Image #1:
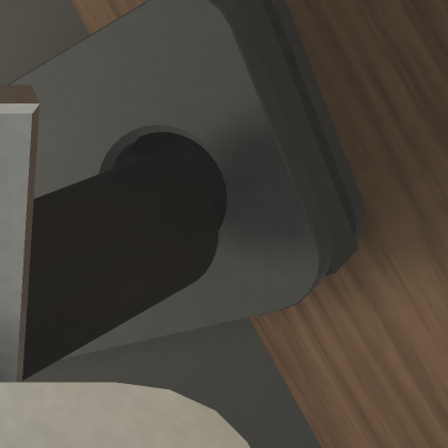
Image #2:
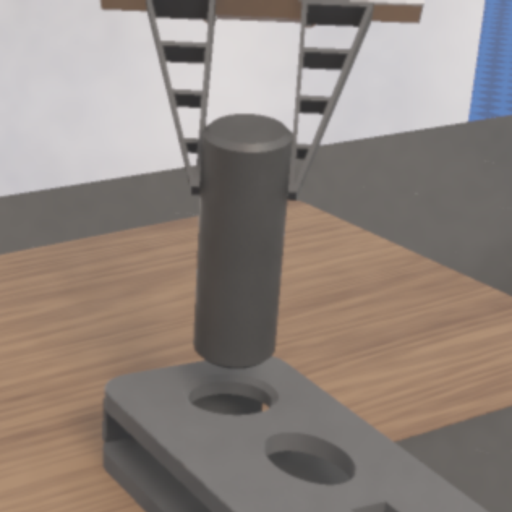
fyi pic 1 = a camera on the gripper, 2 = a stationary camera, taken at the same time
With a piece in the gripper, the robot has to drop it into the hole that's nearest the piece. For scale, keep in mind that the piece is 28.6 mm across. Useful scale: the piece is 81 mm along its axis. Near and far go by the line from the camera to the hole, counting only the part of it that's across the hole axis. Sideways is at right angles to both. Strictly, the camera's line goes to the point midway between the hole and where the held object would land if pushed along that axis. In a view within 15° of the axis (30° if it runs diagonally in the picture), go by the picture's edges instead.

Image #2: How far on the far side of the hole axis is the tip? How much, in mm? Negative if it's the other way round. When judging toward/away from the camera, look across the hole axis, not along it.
7

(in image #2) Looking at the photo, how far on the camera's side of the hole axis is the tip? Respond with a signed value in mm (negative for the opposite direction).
-7

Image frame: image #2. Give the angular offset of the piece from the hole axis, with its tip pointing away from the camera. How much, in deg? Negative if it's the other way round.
7
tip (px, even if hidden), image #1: (161, 223)
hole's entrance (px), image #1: (160, 198)
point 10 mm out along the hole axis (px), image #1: (139, 211)
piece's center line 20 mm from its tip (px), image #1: (103, 250)
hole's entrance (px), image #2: (230, 394)
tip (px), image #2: (233, 350)
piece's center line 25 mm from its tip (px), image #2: (238, 286)
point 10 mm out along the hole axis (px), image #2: (232, 367)
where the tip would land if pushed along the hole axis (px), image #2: (231, 385)
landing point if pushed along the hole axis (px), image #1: (189, 204)

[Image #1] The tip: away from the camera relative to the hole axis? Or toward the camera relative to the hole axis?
toward

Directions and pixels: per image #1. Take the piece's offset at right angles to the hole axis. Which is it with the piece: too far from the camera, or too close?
Too close to the camera, 5 mm.
